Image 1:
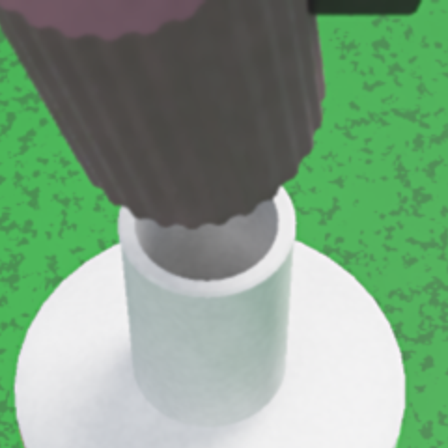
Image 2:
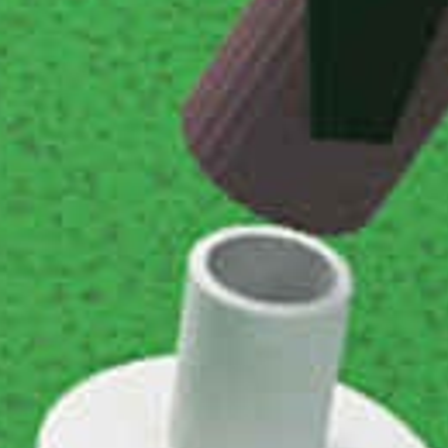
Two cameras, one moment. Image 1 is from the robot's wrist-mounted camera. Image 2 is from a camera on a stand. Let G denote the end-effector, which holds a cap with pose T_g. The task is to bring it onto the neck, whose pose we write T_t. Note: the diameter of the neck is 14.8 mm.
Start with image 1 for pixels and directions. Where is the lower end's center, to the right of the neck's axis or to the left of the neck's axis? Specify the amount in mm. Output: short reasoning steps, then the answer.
Lower end at (193, 98), neck at (206, 221)
Gap along the axis ≈ 12.7 mm
Pushed straight on, it lands at (197, 212)
Its miss has a component of 9.4 px to the left
Scale that way ≈ 12.02 px/mm
Offset = 9.4 / 12.02 = 0.8 mm
Answer: left, 0.8 mm
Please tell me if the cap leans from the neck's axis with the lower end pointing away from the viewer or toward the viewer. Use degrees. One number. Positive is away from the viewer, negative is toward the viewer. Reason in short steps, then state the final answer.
If it were straight, the cap would be seen about 44° from end-on
It's seen about 25° from end-on
Its upper end leans 44 - 25 = 19° toward the viewer, so its lower end points away from the viewer
Answer: +19
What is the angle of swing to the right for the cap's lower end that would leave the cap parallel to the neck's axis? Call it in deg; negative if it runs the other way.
-8
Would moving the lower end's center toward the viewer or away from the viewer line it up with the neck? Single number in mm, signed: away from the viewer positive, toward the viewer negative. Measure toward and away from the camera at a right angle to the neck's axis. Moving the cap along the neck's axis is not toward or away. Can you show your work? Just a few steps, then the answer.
Image 1: lower end at (193, 98), neck at (206, 221)
Image 2: lower end at (278, 158), neck at (270, 268)
Let g be the gap along the axis, d the offset away from image 1's camera, and s the offset to the right in image 1
s ≈ -0.8 mm
In image 1 it looks 8.8 mm out along the axis: 0.64 g + 0.77 d = 8.8
In image 2 it looks 10.2 mm out along the axis: 0.84 g - 0.08 d + 0.54 s = 10.2
Solving: g = 12.7 mm, d = 0.8 mm
Answer: -0.8
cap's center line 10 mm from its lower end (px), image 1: (171, 34)
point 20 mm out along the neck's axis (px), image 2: (297, 86)
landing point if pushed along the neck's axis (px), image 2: (261, 272)
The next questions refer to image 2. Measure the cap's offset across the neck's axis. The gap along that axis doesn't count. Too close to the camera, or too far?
Too close.
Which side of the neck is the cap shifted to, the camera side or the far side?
The camera side, 0.9 mm.
